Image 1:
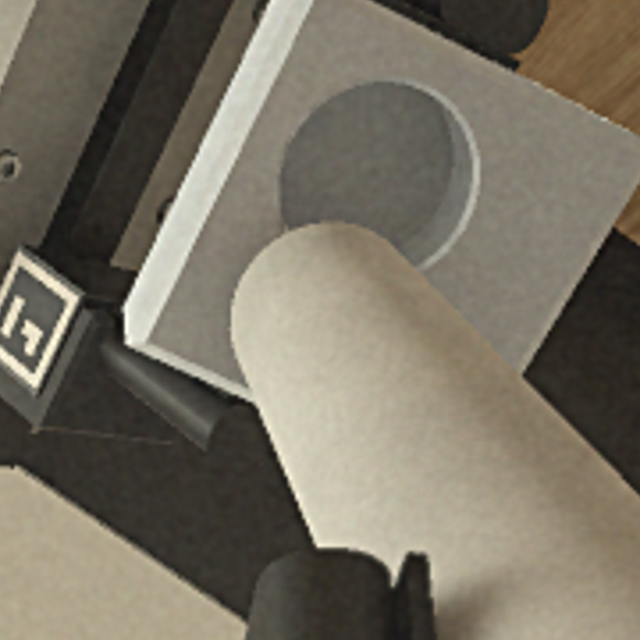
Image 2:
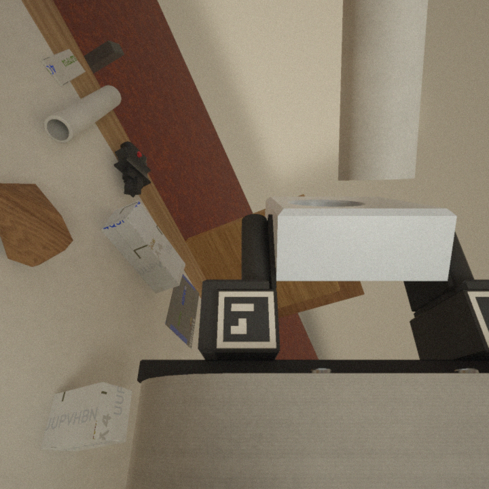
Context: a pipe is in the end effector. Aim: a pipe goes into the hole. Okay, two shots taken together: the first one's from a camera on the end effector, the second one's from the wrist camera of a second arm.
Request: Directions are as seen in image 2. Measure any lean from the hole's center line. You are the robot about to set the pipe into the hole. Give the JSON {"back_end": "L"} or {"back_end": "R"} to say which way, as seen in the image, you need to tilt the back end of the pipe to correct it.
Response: {"back_end": "R"}
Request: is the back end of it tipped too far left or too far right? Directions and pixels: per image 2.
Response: left
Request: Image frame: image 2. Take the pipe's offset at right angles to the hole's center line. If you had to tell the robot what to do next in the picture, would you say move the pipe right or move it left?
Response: I'd say move it left.
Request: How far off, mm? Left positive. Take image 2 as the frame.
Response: -15.3 mm
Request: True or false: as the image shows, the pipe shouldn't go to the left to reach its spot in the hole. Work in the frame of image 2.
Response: False
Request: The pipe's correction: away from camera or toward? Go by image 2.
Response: Toward the camera.
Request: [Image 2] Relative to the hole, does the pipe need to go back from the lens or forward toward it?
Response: Forward toward the lens, 5.6 mm.
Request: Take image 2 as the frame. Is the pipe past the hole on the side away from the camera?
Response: Yes
